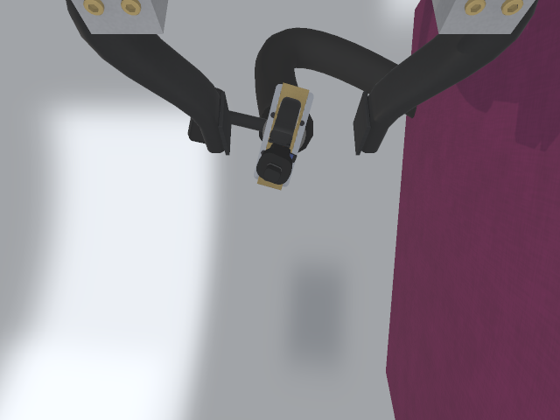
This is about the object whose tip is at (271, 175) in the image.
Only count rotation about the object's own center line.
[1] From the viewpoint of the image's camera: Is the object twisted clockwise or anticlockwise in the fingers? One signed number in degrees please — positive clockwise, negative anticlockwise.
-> 8
